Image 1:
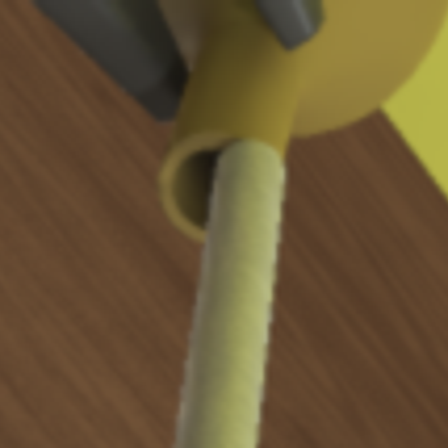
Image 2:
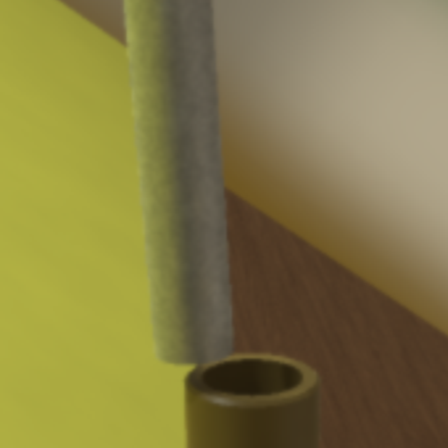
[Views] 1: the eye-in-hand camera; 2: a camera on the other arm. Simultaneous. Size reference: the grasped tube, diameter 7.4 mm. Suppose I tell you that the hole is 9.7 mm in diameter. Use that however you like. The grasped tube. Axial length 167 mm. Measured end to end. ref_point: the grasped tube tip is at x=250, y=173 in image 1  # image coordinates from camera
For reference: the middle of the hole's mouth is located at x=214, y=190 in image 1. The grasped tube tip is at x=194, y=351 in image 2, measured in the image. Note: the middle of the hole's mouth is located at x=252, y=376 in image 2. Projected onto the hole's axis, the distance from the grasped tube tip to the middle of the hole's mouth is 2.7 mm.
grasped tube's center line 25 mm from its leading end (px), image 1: x=235, y=284
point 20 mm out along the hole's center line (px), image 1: x=190, y=277
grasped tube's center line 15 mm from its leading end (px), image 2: x=182, y=189
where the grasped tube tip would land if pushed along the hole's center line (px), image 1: x=253, y=162
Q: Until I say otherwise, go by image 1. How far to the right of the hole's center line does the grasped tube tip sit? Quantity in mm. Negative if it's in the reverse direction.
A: 3.2
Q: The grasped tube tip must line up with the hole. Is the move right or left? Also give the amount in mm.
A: 3.2 mm left
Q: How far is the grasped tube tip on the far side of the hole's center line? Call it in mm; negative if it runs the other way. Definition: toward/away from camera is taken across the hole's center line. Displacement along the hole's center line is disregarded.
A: -4.4
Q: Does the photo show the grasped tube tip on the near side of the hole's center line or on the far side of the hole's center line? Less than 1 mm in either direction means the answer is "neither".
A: near side
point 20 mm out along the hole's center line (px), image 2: x=251, y=163
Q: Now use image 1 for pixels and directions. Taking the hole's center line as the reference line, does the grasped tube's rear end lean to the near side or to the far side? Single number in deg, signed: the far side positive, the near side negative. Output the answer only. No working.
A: -1
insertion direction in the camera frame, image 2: [-0.01, 0.86, 0.50]
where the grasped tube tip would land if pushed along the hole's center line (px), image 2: x=195, y=379
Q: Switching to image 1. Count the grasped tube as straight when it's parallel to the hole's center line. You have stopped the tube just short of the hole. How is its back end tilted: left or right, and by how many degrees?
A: Right, 3°
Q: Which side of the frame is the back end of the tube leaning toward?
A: Right
